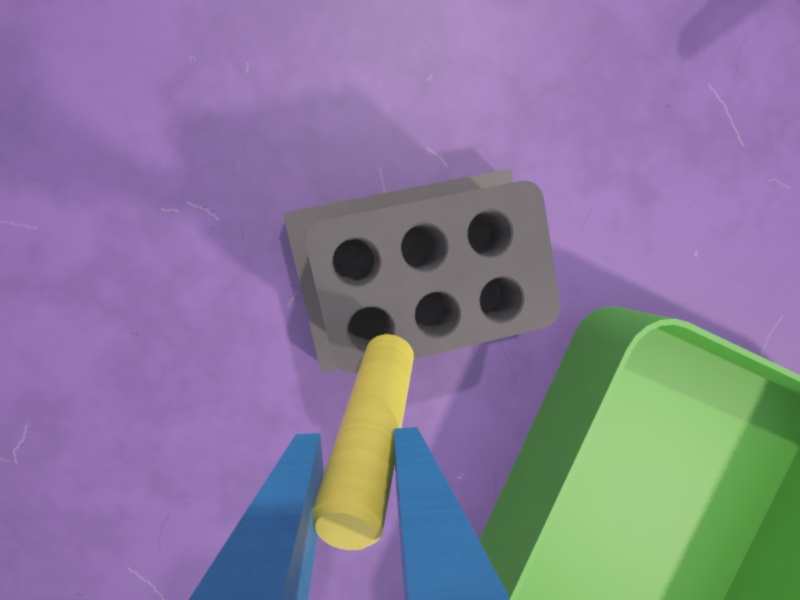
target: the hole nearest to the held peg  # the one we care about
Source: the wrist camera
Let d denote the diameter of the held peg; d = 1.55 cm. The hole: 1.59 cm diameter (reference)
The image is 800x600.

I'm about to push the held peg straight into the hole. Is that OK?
No. Swing the held peg's back end 15° right and 23° up in the image, pivoting on its leading end. Move the held peg 0.0055 m left and 0.0055 m up in the image. Then guide it straight in.
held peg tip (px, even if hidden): (390, 351)
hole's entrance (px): (371, 329)
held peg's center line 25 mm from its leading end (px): (376, 404)
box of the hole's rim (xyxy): [347, 307, 393, 352]
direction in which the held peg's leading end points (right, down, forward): [0.13, -0.49, 0.86]
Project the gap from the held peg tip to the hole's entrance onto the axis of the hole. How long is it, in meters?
Hard to tell from nearly end-on: roughly 0.0050 to 0.0220 m. A look from the side would help.
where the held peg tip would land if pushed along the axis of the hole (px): (387, 345)
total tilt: 28°
